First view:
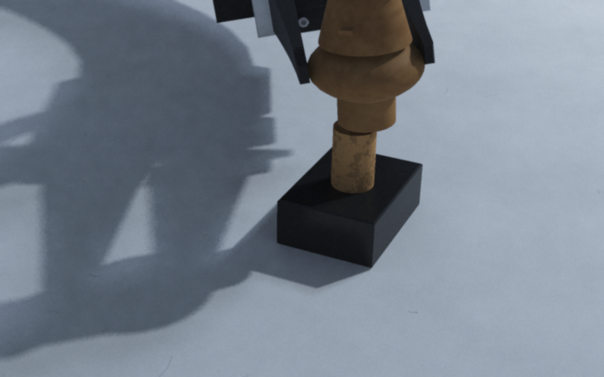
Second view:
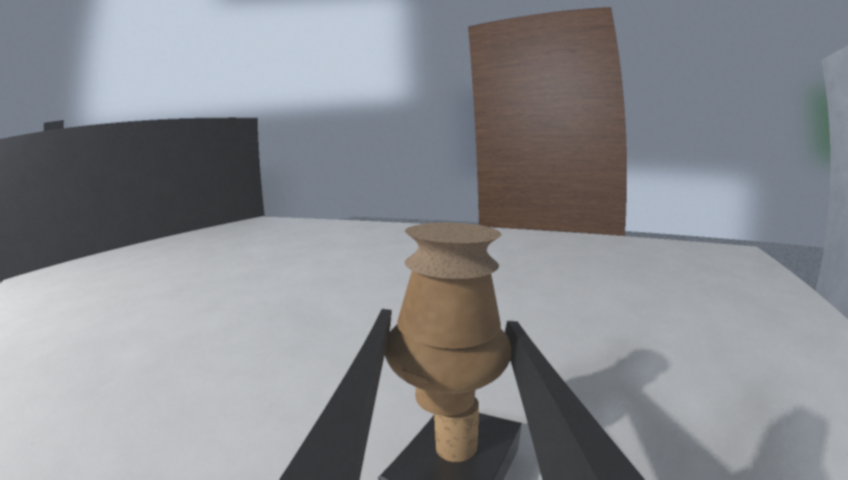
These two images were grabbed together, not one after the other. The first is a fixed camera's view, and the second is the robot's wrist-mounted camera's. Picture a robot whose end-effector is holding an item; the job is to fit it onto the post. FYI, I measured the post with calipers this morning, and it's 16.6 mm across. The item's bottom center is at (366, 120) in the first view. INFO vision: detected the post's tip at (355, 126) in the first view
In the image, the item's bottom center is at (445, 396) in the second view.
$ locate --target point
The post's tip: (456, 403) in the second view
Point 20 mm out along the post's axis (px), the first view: (357, 76)
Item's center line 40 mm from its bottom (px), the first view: (364, 17)
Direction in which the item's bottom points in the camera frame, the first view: [0.05, 0.88, 0.46]
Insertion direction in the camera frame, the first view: [-0.02, 0.88, 0.48]
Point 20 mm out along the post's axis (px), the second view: (456, 359)
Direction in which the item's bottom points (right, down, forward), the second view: [-0.02, 0.97, 0.23]
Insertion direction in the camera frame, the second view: [0.05, 0.98, 0.21]
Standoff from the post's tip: 2.8 mm
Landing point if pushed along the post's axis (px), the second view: (445, 402)
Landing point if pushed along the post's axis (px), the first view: (366, 127)
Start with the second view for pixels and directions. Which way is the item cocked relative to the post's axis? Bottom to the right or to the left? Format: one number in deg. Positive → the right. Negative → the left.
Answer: -4
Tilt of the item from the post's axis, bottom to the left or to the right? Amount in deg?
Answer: Left, 4 deg
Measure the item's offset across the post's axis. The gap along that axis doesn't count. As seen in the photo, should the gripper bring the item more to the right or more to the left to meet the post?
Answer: It should bring it more to the right.
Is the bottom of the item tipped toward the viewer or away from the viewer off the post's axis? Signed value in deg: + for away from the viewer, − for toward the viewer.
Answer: 1
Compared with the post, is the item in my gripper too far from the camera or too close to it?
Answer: It's too far from the camera.
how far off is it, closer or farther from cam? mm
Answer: farther, 1.0 mm
